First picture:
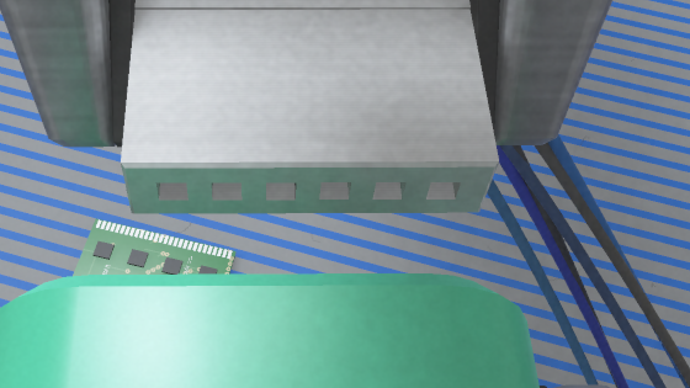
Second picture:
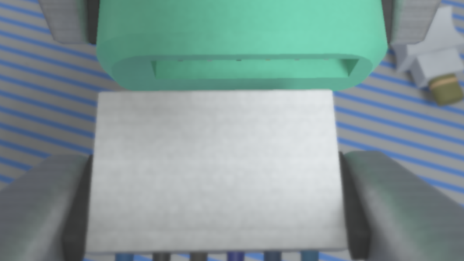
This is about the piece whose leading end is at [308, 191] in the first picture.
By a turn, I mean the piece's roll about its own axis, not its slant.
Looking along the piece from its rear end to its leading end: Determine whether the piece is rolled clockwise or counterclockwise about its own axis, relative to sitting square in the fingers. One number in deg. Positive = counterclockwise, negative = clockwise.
0

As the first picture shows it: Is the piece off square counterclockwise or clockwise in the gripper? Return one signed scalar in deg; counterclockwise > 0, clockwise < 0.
0
